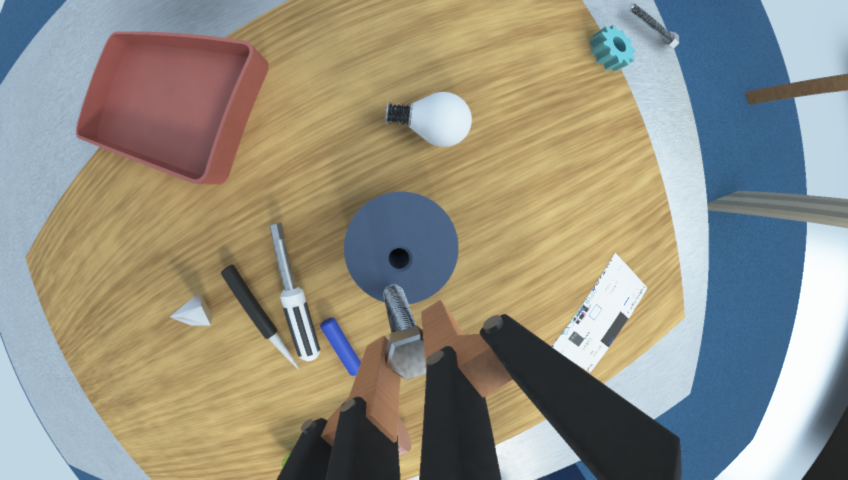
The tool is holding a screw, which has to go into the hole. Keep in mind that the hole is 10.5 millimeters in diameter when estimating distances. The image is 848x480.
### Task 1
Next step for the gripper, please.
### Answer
Tilt the screw's back end 6 deg left and 4 deg up in the image, pivoting on its tip. Shift the screw 0.3 cm right and 1.6 cm up in the image. Then slide it straight in.

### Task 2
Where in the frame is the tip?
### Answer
[393, 293]

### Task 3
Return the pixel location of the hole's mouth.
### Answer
[399, 259]

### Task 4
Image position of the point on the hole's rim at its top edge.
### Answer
[399, 248]

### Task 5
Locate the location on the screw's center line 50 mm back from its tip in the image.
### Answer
[409, 347]

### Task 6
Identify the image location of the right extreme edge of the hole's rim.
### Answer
[409, 259]

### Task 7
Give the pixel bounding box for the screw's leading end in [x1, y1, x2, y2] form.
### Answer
[383, 284, 403, 302]

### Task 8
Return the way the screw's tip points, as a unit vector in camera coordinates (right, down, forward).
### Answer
[-0.16, -0.20, 0.97]

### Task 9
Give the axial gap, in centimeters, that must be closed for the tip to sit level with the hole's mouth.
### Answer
Unclear when looking along the axis: roughly 0 to 1.6 cm. A look from the side would help.

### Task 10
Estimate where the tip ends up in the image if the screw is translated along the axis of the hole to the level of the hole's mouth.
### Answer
[393, 289]
